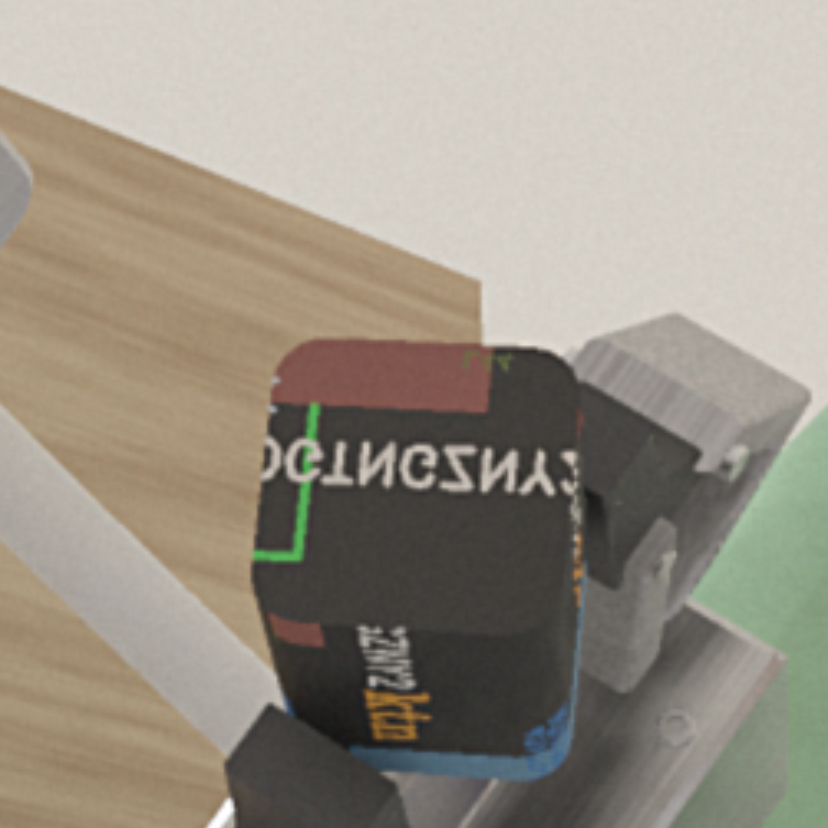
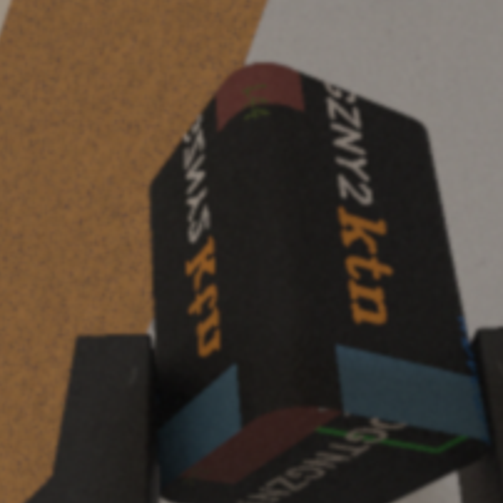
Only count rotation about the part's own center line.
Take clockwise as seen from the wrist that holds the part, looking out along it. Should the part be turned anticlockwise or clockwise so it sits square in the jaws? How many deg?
anticlockwise, 30°
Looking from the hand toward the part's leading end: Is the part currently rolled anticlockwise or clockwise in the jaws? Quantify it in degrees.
clockwise, 30°
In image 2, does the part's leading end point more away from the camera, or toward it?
away
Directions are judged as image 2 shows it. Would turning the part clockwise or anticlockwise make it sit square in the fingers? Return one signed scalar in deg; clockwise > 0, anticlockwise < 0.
-30
